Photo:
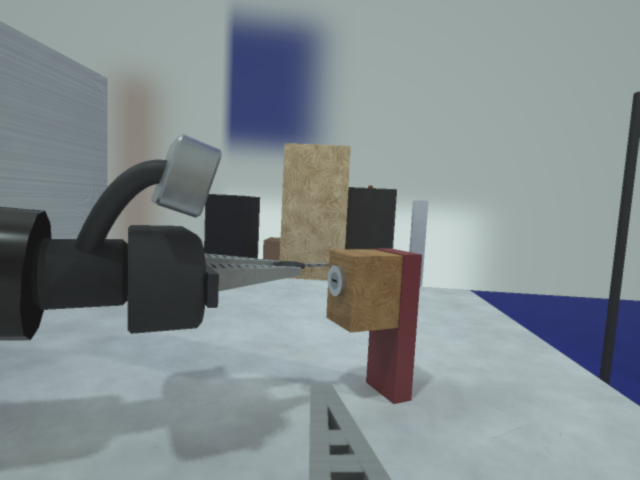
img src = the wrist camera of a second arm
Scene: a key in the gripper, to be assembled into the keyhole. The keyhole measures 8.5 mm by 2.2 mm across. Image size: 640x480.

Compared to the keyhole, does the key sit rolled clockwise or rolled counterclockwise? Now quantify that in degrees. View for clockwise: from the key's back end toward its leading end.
Unclear from this view: probably between 32.0 deg clockwise and 14.0 deg counterclockwise. I'd look again from closer, or from another side.
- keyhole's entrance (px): (334, 280)
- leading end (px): (329, 264)
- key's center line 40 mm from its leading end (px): (282, 265)
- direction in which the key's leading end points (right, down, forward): [0.91, 0.00, 0.43]
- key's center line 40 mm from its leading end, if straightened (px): (282, 265)
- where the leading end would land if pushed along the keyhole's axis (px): (335, 264)
